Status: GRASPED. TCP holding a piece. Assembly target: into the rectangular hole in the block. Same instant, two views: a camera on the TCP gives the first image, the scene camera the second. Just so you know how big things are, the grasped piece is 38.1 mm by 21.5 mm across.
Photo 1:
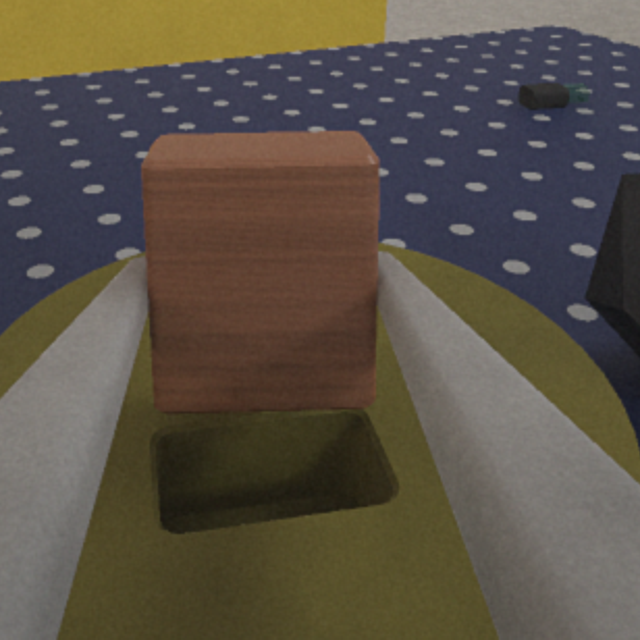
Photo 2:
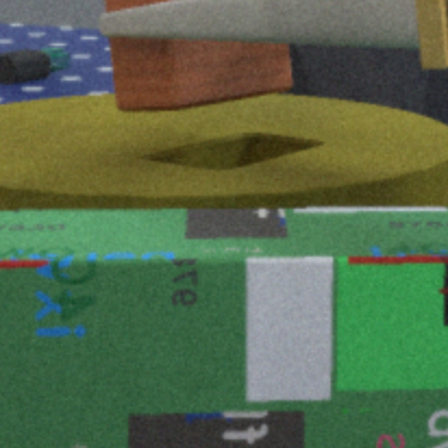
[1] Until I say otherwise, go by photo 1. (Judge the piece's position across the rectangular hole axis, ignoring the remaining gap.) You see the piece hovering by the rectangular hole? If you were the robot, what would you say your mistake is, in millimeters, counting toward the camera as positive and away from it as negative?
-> -8.7 mm
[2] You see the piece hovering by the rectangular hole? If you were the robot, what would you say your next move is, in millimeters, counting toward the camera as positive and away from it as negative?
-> +8.7 mm
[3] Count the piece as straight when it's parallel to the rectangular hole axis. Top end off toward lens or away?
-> away
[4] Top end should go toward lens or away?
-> toward
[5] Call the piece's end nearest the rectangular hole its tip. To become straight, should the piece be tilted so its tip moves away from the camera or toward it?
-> It should be tilted so its tip moves away from the camera.
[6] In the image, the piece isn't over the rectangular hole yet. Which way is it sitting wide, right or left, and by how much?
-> Left, 1.2 mm
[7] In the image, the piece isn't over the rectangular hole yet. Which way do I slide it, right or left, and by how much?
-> Right, 1.2 mm
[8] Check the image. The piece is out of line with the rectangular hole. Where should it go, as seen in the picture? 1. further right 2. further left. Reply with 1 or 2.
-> 1
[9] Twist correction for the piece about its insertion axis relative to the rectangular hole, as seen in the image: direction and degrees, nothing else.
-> counterclockwise 9°
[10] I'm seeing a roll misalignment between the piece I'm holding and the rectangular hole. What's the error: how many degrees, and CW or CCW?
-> 9° CW
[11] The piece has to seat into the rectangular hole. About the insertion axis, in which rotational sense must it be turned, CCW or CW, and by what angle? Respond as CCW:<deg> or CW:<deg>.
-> CCW:9
